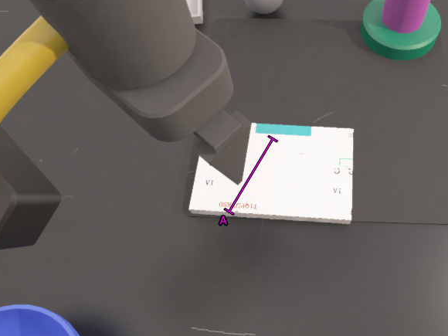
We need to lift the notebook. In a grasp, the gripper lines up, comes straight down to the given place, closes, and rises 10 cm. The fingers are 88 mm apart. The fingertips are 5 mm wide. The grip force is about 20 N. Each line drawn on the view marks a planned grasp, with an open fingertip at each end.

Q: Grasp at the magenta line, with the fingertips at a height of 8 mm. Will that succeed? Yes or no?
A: No
